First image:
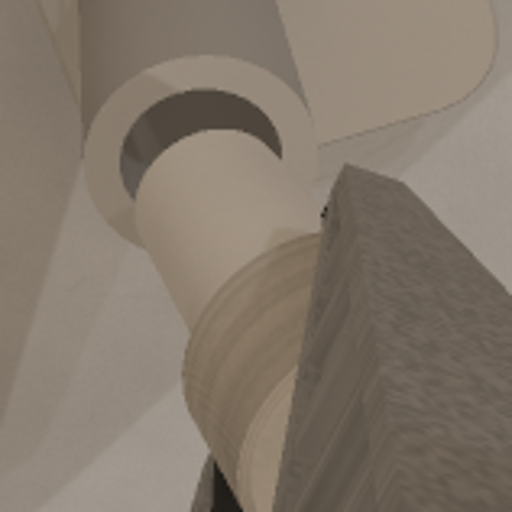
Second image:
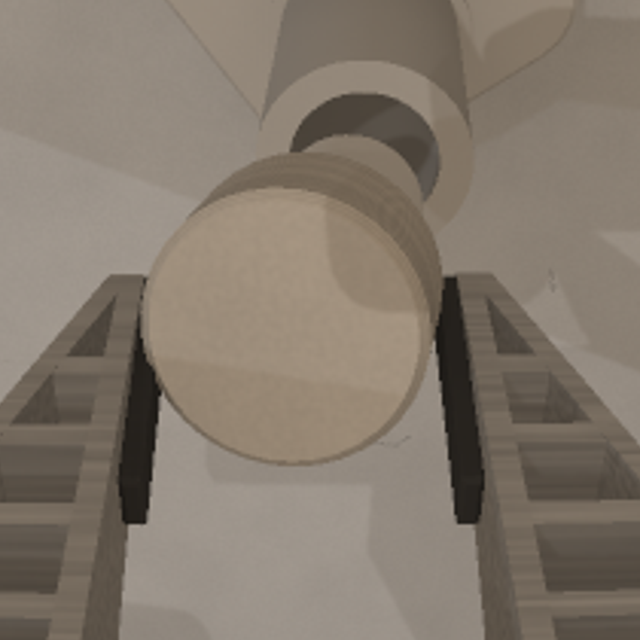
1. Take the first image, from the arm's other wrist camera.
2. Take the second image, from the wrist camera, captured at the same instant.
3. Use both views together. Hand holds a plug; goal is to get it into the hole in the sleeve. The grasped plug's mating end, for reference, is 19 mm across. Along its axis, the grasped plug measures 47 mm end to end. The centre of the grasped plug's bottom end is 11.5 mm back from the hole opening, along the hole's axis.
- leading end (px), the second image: [350, 206]
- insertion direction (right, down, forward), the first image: [-0.12, -0.60, 0.79]

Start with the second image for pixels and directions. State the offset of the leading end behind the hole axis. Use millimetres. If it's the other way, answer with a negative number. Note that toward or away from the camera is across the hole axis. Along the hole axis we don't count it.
+1
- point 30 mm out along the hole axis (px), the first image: [225, 308]
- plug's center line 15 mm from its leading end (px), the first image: [256, 268]
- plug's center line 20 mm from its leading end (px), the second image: [325, 252]

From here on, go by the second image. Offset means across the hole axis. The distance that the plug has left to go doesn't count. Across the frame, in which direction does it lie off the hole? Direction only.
left

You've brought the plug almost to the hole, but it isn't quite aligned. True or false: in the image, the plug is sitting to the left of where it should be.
True
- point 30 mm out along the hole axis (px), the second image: [359, 280]

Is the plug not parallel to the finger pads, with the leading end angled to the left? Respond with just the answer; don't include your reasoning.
no
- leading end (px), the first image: [209, 200]

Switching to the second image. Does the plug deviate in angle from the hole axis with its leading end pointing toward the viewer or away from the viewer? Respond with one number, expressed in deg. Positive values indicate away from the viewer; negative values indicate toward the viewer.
+12
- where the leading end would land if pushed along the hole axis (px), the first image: [201, 149]
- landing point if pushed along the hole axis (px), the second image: [352, 165]
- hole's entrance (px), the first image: [201, 161]
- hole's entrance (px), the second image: [364, 162]
